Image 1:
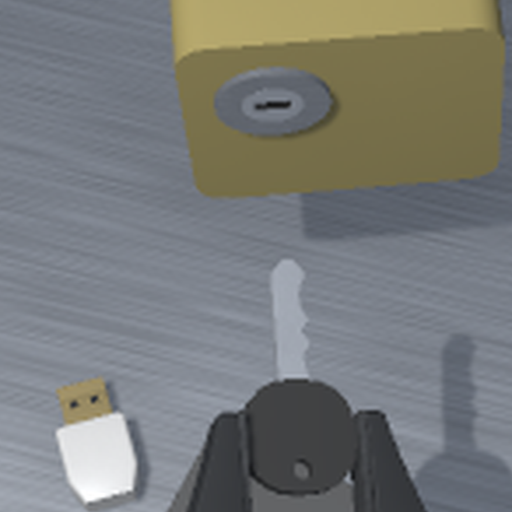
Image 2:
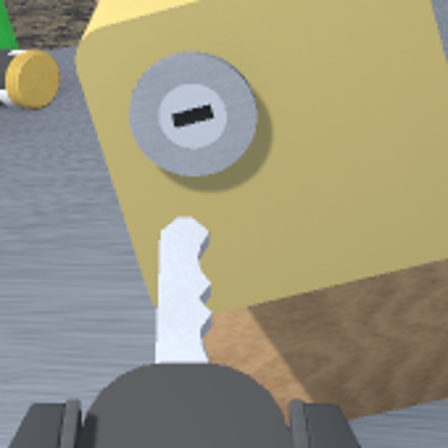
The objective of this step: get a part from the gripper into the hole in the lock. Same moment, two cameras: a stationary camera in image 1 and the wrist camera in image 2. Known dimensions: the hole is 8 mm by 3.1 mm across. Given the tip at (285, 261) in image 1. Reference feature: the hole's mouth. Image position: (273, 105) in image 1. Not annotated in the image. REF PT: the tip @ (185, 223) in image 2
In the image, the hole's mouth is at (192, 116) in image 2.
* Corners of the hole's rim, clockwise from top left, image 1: (254, 103), (291, 100), (291, 107), (254, 110)
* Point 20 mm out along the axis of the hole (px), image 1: (279, 186)
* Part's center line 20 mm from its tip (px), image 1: (292, 353)
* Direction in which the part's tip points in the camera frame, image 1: [-0.09, -0.97, 0.22]
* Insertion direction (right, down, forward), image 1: [-0.11, -0.91, 0.40]
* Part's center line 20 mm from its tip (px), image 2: (184, 332)
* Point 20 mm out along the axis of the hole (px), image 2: (188, 165)
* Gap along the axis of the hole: 38 mm
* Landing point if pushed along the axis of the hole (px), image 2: (193, 117)
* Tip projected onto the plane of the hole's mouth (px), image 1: (273, 106)

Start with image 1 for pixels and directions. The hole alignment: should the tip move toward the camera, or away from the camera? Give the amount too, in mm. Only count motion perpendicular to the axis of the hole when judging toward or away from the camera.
0 mm

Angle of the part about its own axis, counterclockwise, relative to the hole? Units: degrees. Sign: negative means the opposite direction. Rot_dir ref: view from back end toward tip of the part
-17

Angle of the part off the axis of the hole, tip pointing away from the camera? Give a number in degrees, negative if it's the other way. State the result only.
-11

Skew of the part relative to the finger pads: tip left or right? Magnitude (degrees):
0°
